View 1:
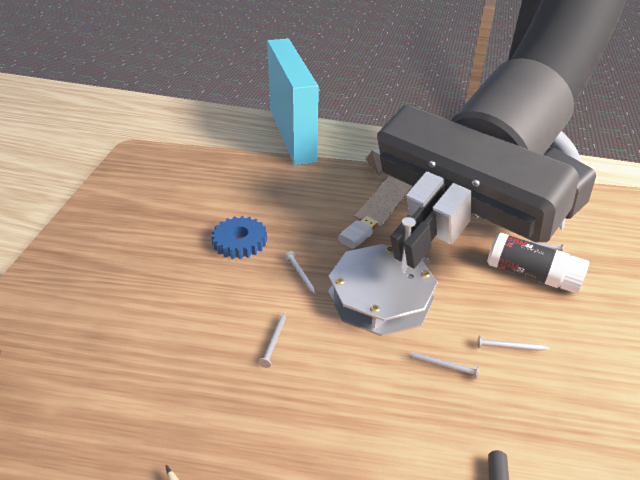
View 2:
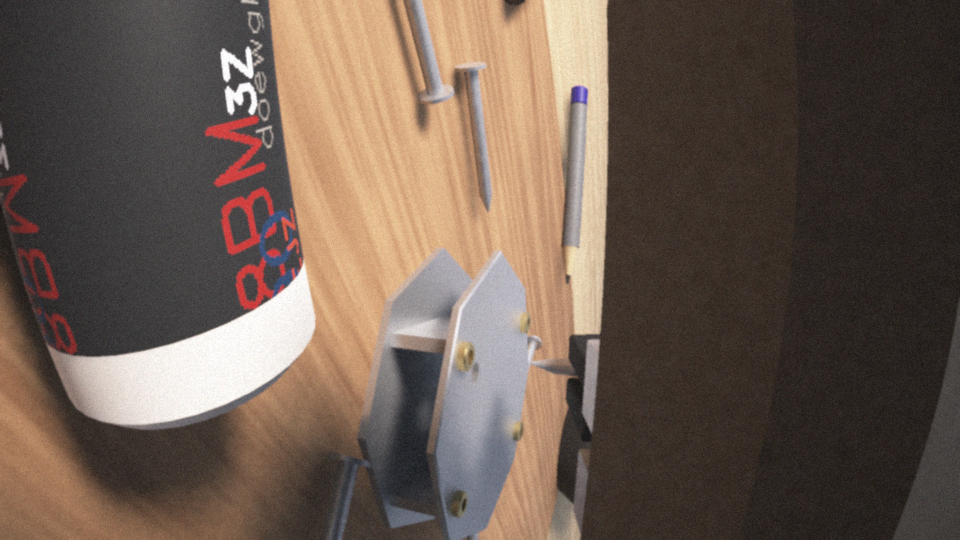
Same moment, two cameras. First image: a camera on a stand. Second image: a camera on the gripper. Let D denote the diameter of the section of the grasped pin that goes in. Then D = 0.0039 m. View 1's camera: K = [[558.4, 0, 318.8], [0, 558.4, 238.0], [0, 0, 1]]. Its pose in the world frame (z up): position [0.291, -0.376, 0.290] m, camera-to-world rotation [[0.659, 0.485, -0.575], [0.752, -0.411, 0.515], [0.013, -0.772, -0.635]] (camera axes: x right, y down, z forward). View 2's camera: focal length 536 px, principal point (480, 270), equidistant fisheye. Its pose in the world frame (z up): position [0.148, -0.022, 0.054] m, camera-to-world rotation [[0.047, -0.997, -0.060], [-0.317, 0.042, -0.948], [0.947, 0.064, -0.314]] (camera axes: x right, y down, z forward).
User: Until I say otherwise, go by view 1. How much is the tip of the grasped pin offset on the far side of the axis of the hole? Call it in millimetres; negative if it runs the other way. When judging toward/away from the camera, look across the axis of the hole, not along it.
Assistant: -9.3
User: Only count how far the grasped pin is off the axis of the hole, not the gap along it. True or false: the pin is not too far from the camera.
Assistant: True
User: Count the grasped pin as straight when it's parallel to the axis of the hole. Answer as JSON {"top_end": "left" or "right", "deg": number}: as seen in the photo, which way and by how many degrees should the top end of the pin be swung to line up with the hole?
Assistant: {"top_end": "right", "deg": 2}
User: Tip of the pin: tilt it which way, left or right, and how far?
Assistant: 2° to the left
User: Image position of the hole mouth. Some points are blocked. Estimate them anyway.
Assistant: (410, 276)
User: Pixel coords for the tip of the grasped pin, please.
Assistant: (403, 273)
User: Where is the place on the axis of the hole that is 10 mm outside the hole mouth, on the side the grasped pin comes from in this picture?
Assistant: (412, 266)
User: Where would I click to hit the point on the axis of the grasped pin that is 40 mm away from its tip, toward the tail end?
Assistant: (408, 228)
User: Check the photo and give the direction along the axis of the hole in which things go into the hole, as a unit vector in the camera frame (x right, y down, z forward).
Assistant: [-0.01, 0.77, 0.64]
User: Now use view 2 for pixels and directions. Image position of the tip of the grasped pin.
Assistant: (531, 362)
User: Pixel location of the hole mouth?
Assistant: (475, 373)
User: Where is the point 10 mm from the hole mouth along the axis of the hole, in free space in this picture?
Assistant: (518, 378)
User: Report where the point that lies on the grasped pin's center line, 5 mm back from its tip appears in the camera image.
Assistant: (551, 365)
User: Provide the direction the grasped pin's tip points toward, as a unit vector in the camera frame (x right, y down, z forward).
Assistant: [-0.96, -0.09, 0.28]
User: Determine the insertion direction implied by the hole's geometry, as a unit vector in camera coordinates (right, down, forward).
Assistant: [-0.95, -0.06, 0.31]
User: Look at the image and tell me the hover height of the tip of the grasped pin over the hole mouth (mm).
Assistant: 10.3 mm
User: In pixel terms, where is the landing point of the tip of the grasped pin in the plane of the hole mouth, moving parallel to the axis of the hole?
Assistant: (489, 358)
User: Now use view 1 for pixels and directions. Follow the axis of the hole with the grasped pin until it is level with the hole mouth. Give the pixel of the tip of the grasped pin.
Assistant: (402, 284)
